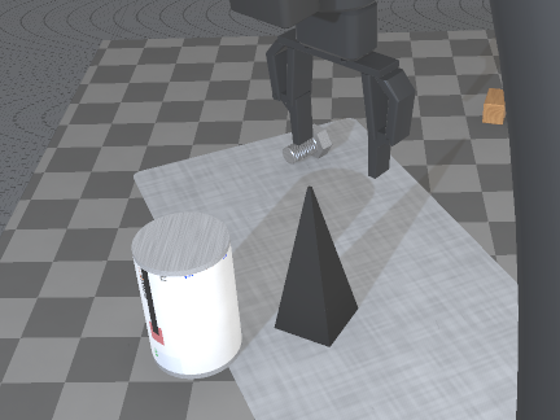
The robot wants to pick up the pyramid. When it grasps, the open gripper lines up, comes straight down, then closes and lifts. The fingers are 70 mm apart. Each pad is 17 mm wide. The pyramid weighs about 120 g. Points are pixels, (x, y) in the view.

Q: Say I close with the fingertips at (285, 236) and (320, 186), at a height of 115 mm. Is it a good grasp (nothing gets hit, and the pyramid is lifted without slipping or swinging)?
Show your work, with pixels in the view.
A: Way in: clear.
The fingers overlap it by 19 mm from their tips.
Width at the pads: 10 mm
Once gripped, the pads press on it about 10° from head-on.
Weight: about 120 g
Center of mass: (315, 286), 0 mm horizontally from the middle of where it's gripped
The pads can hold that.
Answer: Yes
